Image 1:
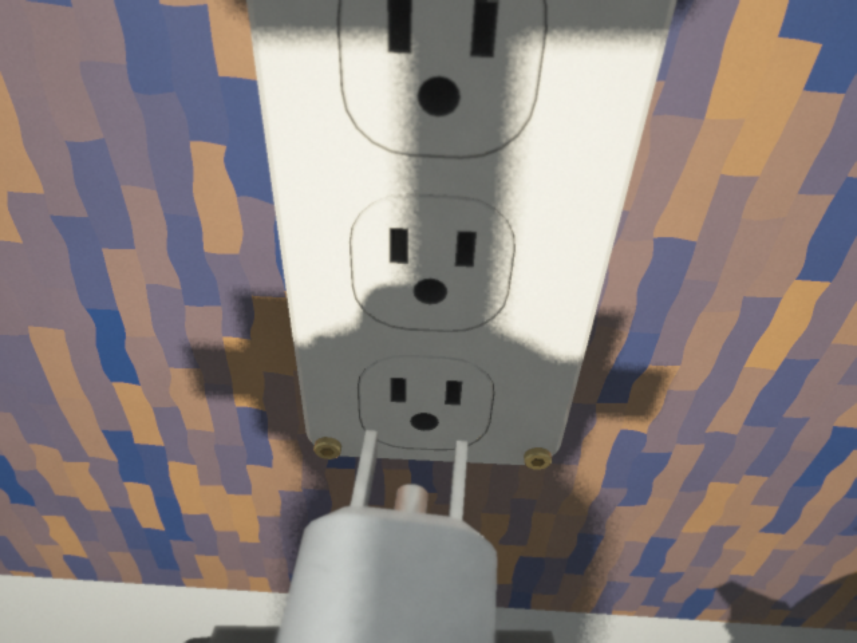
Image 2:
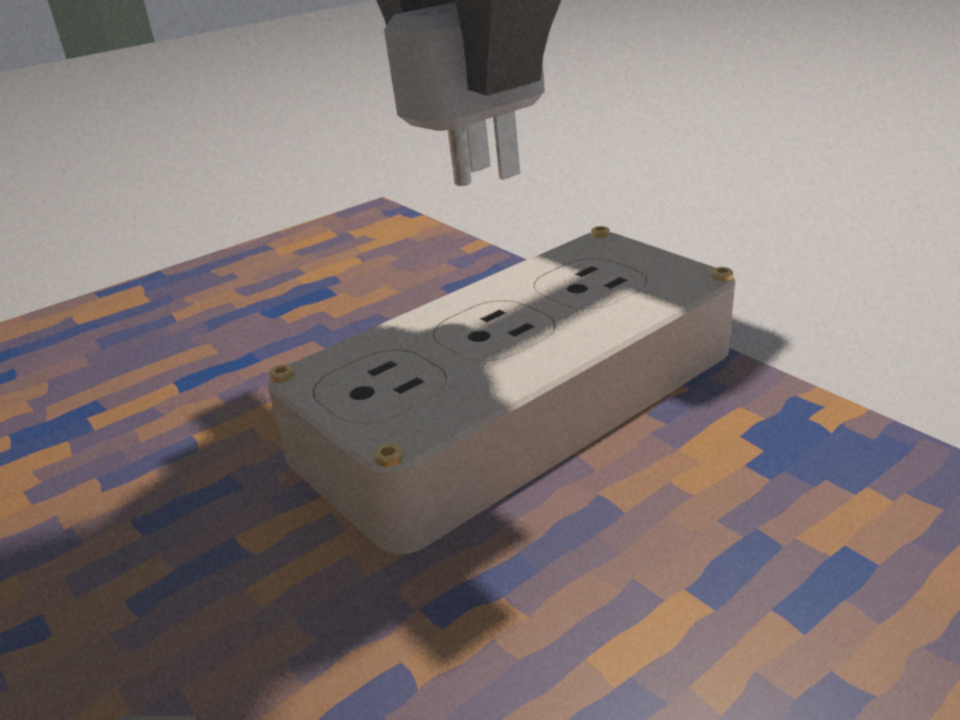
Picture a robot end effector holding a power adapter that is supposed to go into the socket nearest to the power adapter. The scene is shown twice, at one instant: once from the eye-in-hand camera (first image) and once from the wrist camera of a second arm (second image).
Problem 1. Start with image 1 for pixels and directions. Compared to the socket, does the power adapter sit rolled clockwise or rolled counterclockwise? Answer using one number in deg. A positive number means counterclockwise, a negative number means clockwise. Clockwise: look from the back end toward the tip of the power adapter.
-1.5

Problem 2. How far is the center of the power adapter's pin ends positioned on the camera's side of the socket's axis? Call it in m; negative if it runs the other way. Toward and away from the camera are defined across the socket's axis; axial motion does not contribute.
-0.0003

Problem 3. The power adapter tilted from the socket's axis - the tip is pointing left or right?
Right

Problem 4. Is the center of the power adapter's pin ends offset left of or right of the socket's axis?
Left
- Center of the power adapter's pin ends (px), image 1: (414, 468)
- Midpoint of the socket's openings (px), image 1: (431, 268)
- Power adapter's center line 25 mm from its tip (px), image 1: (391, 638)
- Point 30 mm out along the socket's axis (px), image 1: (425, 383)
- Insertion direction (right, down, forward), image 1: [0.04, -0.68, 0.73]
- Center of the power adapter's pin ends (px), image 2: (480, 178)
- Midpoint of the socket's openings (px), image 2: (494, 328)
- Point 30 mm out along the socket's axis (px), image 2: (487, 235)
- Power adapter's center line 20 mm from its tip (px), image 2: (471, 103)
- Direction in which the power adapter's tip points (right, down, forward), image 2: [0.11, 0.87, 0.48]
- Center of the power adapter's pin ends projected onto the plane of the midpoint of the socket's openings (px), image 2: (491, 328)
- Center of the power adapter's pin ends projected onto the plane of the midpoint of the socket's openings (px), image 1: (426, 269)
